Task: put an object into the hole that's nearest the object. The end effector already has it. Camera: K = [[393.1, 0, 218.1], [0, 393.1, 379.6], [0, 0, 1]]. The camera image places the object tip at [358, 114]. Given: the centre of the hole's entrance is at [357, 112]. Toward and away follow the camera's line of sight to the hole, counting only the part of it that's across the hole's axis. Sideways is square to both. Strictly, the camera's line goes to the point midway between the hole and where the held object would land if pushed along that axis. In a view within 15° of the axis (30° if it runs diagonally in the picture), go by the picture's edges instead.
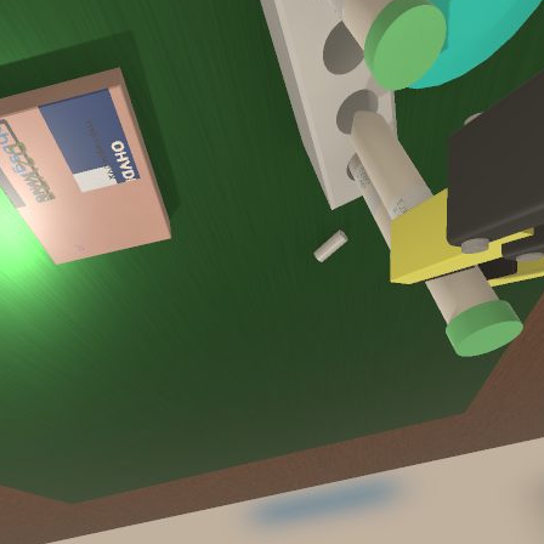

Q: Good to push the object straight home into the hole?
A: Yes. It's lined up and straight, so push it straight in.
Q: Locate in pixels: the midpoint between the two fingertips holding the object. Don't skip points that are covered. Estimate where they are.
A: [432, 256]
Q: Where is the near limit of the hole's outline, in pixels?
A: [347, 96]
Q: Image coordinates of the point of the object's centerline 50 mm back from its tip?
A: [403, 194]
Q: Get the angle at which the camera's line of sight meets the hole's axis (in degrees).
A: 35.7°
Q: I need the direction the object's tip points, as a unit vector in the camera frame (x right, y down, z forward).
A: [-0.14, -0.86, 0.49]
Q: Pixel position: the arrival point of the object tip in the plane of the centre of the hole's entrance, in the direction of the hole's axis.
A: [355, 110]
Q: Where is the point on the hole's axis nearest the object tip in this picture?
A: [359, 116]
